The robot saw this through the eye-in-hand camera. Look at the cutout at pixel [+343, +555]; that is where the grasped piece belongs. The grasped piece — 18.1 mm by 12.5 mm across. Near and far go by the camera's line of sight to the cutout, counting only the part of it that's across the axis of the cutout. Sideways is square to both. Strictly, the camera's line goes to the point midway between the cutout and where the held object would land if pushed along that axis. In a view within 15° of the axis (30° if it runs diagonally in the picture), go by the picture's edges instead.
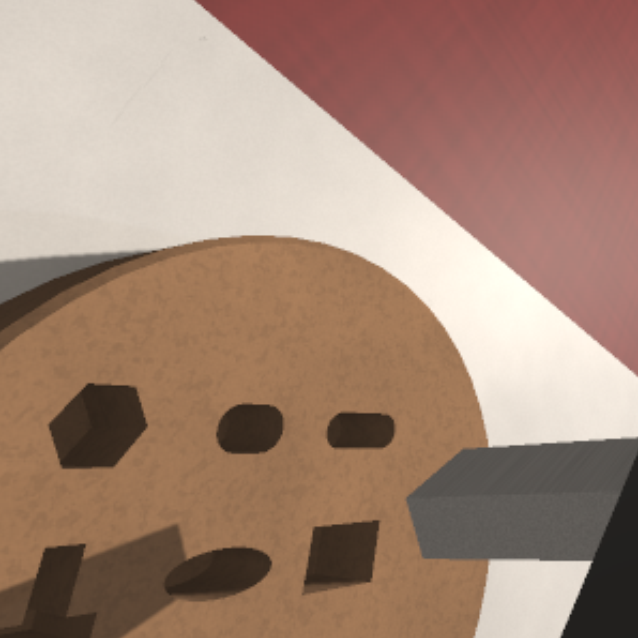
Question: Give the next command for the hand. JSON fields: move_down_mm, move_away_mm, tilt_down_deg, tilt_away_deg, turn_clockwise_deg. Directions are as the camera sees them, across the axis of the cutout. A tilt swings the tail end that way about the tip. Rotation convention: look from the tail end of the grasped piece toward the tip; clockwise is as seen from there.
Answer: {"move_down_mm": 11.8, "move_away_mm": 6.9, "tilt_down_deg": 4, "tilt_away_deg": -2, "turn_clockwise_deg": 29}
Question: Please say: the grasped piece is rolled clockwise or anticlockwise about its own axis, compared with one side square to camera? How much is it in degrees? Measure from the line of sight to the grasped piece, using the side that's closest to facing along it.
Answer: 31.2° anticlockwise
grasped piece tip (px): (444, 500)
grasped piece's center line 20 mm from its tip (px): (523, 498)
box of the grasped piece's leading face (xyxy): [405, 448, 478, 558]
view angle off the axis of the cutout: 40.6°
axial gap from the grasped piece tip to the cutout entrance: 33.8 mm
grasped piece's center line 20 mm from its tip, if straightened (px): (520, 505)
